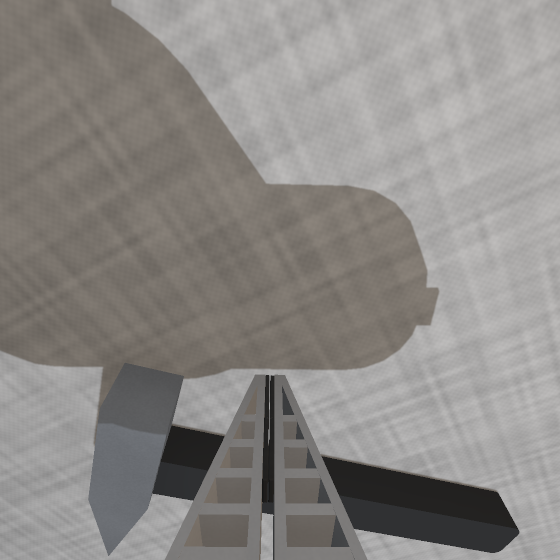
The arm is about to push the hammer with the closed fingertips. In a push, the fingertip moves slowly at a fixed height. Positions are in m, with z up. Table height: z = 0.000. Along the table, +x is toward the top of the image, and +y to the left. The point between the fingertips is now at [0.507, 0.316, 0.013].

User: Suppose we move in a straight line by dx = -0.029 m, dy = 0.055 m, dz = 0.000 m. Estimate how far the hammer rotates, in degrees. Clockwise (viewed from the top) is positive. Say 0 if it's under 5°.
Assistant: -26

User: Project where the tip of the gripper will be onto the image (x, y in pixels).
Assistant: [120, 447]

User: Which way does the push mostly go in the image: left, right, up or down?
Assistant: left

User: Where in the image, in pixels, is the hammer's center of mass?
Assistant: [157, 459]

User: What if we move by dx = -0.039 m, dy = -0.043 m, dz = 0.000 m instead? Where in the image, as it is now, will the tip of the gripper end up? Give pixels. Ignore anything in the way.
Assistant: [384, 462]

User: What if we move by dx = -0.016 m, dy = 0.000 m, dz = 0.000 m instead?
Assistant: [270, 419]

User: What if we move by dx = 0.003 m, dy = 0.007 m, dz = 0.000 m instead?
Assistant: [247, 378]

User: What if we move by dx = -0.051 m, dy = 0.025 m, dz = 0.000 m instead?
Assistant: [207, 484]

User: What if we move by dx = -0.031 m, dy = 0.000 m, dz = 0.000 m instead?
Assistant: [270, 449]

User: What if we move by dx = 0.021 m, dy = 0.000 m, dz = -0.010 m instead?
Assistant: [269, 315]
